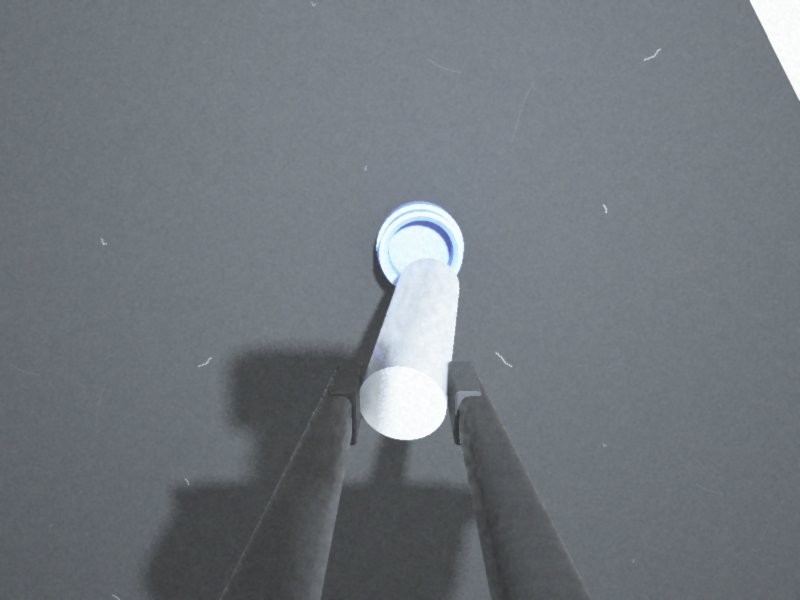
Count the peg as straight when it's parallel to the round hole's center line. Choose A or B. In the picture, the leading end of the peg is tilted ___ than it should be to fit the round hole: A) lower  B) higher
B
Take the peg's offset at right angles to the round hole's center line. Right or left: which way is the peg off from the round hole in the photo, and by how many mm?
Right, 2.1 mm
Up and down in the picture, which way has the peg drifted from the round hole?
Down
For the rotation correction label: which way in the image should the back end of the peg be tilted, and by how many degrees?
Right, 7.5°
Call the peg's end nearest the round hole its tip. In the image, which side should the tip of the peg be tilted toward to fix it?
Left
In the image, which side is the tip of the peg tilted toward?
Right
